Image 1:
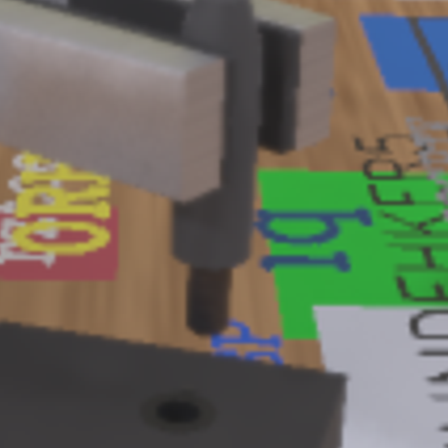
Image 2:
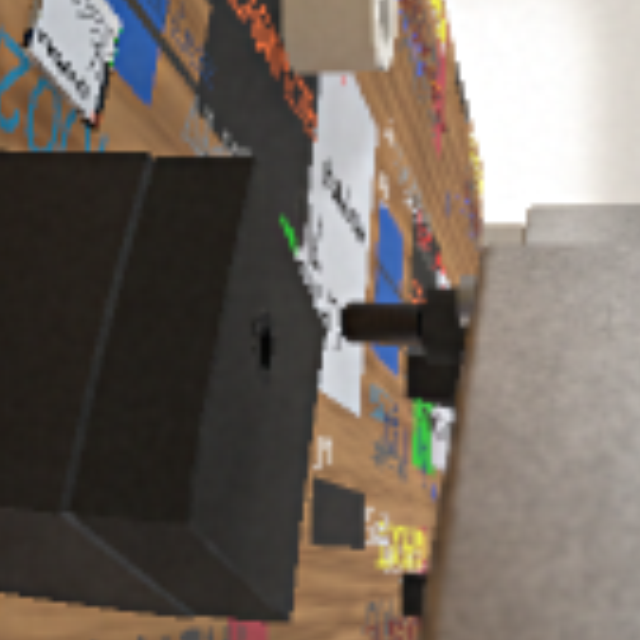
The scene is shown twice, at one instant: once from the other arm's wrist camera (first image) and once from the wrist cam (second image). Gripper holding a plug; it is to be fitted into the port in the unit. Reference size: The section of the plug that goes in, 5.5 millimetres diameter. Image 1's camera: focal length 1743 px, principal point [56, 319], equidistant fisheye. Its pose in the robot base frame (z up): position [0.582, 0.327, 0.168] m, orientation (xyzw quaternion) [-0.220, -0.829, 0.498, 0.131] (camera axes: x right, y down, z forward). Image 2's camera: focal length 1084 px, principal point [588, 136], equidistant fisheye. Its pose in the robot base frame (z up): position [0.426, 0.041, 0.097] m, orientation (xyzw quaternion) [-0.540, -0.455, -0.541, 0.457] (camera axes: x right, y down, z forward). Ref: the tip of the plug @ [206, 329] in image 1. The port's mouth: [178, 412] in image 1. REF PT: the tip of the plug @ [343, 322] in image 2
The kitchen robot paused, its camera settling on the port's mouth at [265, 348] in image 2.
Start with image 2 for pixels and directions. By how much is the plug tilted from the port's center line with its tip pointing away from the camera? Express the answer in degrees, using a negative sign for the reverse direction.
-0.5
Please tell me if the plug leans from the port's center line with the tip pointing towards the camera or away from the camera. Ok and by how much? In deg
Towards, 0.5 degrees
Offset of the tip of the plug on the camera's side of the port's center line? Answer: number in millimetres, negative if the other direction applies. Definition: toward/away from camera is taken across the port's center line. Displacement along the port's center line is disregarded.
1.3
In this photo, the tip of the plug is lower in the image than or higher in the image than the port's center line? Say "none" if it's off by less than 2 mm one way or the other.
Higher
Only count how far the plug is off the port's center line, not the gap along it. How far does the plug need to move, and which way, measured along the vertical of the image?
3.6 mm toward the bottom
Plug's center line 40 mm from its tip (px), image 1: [220, 25]
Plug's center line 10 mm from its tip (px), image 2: [419, 324]
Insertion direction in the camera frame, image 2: [-1.00, 0.00, 0.00]
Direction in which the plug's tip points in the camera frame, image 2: [-1.00, 0.00, -0.01]
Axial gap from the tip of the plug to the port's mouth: 10.9 mm
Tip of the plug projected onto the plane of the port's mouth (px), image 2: [263, 320]
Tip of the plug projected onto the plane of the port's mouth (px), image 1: [203, 404]
